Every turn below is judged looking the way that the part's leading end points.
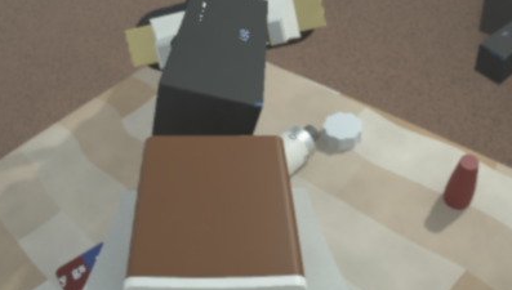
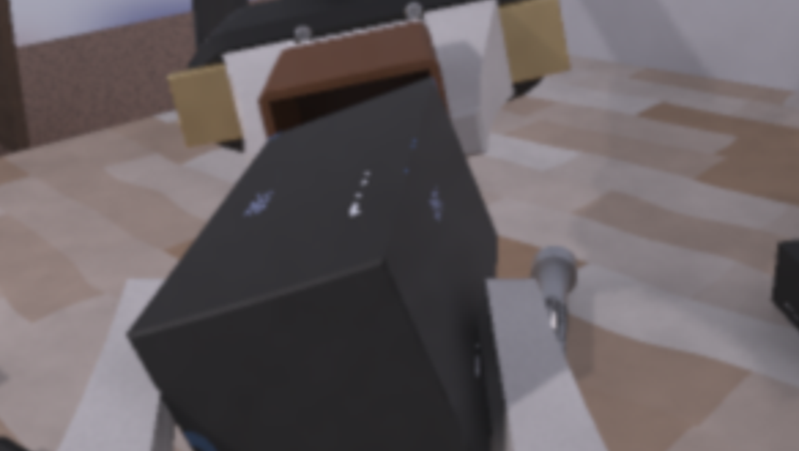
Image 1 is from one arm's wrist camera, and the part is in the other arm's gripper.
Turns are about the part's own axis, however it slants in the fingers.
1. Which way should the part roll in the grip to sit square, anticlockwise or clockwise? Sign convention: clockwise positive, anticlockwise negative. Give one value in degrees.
+23.7
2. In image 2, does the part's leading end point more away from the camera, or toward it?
away
